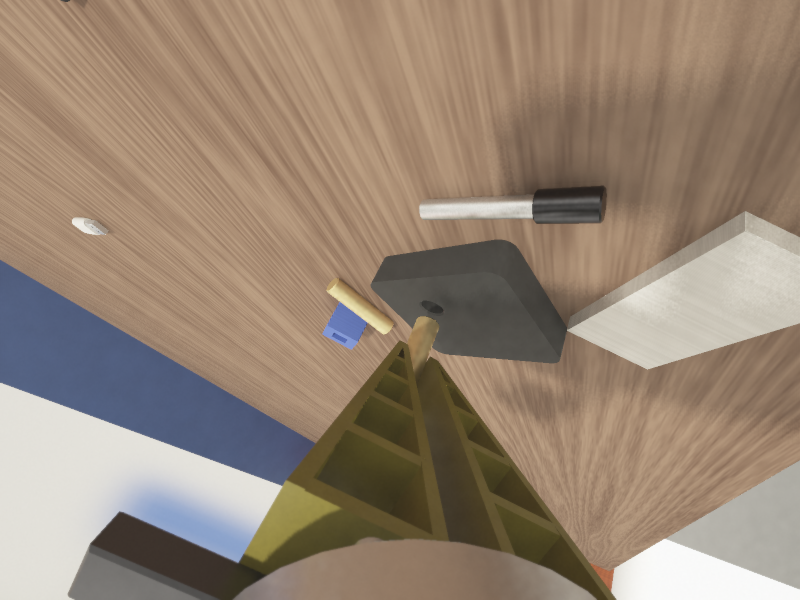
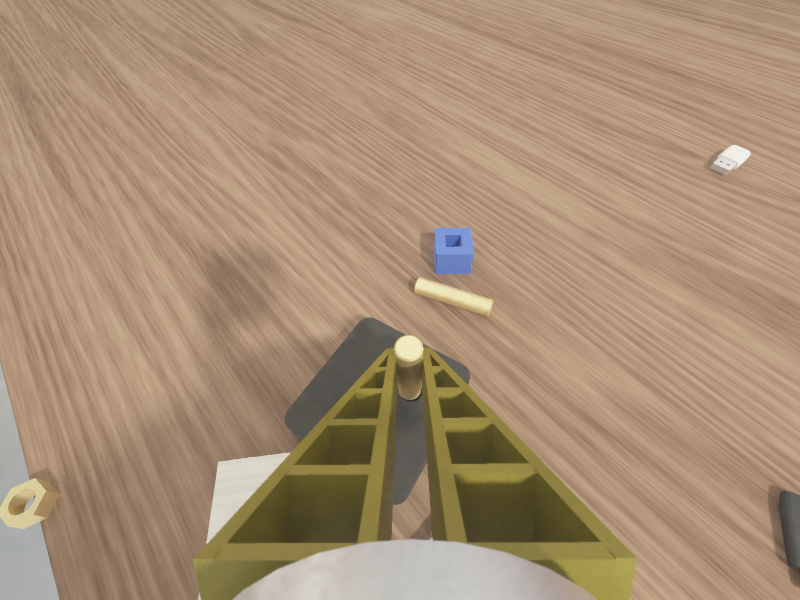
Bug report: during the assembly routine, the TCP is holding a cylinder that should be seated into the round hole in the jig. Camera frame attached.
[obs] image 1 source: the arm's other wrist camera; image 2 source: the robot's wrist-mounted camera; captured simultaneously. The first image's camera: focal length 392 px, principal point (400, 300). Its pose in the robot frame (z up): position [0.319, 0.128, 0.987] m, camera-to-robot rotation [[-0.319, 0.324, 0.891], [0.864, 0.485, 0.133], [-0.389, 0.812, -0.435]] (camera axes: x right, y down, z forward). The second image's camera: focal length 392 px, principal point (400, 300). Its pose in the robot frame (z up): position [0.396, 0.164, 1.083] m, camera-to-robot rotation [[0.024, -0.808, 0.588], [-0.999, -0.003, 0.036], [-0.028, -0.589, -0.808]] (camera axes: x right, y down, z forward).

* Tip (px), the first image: (428, 322)
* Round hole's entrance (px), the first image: (431, 308)
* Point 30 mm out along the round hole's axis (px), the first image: (405, 368)
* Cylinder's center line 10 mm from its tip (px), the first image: (420, 341)
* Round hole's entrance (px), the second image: (410, 390)
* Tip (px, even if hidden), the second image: (409, 389)
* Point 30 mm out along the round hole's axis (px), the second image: (410, 360)
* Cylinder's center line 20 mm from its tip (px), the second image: (409, 373)
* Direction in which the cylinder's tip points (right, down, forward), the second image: [0.03, 0.52, 0.85]
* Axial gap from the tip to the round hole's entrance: 8.0 mm
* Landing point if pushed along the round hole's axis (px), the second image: (409, 396)
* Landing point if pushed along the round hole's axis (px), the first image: (435, 306)
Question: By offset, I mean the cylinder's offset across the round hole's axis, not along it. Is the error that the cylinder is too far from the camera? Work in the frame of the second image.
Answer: No
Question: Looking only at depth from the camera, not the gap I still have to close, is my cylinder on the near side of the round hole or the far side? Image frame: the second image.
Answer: It's on the near side.
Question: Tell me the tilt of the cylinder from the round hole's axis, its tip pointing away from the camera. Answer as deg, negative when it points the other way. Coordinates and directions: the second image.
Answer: 5
